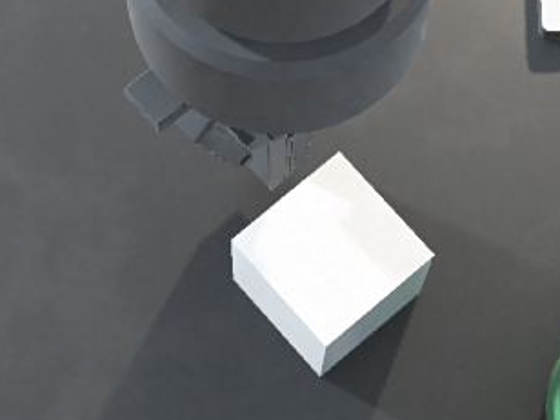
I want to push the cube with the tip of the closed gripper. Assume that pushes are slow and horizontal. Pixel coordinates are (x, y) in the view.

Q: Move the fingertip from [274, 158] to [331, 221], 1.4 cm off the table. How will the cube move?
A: It slides, and turns clockwise by about 10° (seen from above).
